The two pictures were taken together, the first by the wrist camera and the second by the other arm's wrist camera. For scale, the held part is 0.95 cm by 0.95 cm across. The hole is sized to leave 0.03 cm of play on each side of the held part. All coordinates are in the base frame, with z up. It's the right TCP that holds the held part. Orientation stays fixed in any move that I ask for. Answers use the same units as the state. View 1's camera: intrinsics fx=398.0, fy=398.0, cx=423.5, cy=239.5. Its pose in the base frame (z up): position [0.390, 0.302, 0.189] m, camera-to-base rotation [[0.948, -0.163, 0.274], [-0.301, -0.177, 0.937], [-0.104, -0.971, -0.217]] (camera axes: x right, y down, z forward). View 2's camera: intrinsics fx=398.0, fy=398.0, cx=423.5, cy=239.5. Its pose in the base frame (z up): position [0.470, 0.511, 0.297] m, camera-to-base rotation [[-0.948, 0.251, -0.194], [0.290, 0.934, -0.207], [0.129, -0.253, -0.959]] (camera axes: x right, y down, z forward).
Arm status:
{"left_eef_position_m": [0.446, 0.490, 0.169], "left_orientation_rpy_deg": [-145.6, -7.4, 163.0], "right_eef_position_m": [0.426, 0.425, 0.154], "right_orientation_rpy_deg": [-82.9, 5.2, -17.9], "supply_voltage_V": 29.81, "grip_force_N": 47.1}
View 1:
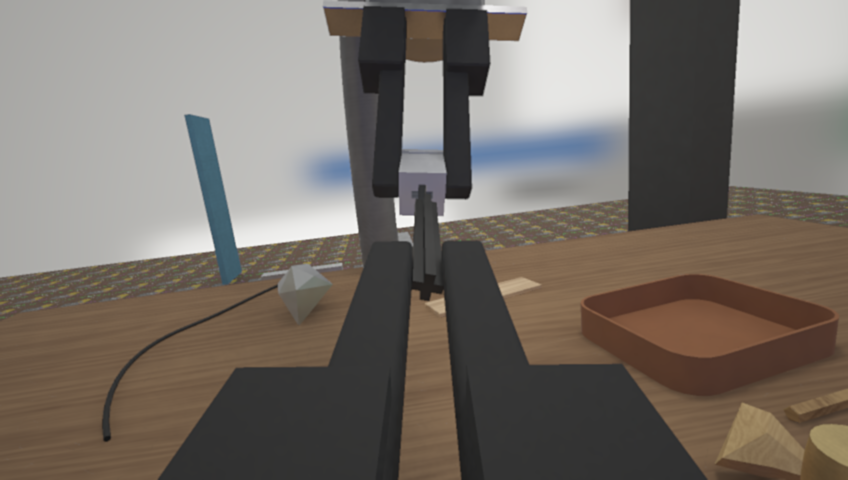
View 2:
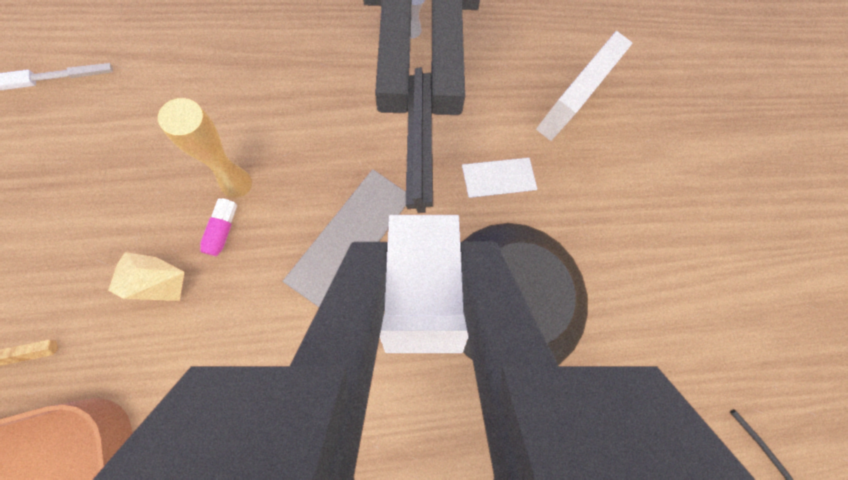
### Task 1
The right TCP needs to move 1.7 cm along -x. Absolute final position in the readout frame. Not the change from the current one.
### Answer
[0.409, 0.425, 0.154]
